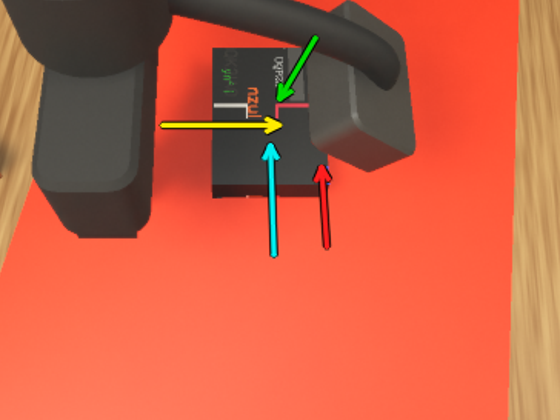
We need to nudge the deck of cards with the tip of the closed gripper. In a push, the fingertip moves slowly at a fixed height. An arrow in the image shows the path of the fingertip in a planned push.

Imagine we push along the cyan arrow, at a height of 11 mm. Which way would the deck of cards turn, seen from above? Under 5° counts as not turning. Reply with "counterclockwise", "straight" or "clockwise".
straight

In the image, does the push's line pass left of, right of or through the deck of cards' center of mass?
Through it

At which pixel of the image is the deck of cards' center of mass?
(267, 121)
